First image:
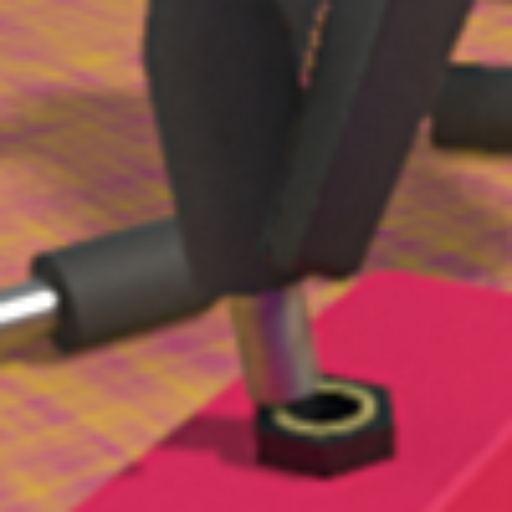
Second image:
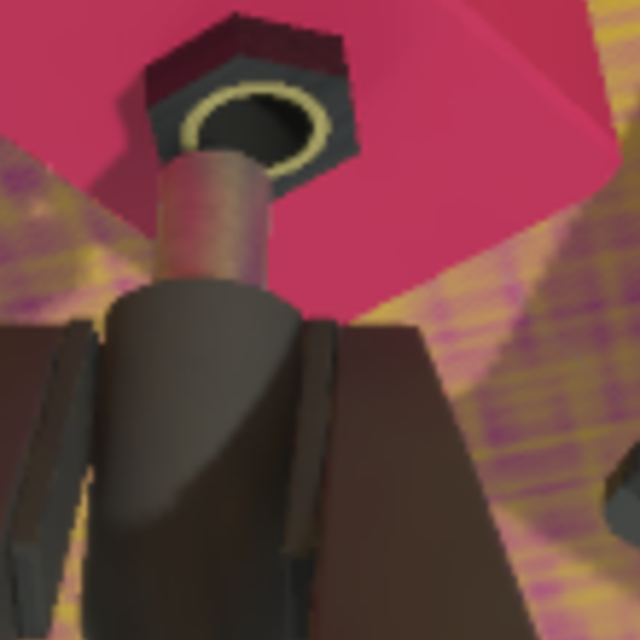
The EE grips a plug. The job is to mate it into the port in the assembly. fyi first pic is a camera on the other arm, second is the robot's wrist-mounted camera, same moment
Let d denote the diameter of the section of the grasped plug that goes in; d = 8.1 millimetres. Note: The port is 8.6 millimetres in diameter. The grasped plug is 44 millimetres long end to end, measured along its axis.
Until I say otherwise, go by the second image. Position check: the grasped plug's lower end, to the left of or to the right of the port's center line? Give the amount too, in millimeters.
3.0 mm left
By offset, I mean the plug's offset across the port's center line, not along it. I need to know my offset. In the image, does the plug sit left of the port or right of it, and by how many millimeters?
Left of it, 3.0 mm
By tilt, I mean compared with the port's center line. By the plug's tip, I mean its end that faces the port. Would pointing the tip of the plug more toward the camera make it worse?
Yes
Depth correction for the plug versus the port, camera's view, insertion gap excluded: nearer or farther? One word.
nearer
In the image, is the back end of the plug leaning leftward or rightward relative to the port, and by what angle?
Leftward, 7.6°
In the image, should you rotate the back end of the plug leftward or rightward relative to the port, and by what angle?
Rightward, 7.6°
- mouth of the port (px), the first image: x=323, y=407
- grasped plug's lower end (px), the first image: x=286, y=397
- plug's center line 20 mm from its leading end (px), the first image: x=249, y=212
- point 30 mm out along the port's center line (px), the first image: x=313, y=123
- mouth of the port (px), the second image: x=255, y=132
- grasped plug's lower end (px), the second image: x=216, y=168
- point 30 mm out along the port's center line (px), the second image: x=293, y=479
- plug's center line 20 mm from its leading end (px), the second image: x=201, y=407
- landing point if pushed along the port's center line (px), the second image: x=216, y=161
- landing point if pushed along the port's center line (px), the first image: x=286, y=402
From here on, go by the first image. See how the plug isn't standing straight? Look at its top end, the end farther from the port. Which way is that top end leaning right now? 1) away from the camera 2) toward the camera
1
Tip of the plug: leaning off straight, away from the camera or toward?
Toward
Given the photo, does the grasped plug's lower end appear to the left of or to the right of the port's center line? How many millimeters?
3.9 mm left
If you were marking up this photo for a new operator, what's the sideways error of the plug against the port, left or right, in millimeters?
Left, 3.9 mm
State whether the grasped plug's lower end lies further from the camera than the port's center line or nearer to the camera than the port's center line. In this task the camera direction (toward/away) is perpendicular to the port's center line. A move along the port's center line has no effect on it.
further
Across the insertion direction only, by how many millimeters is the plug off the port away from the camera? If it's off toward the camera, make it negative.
+1.5 mm
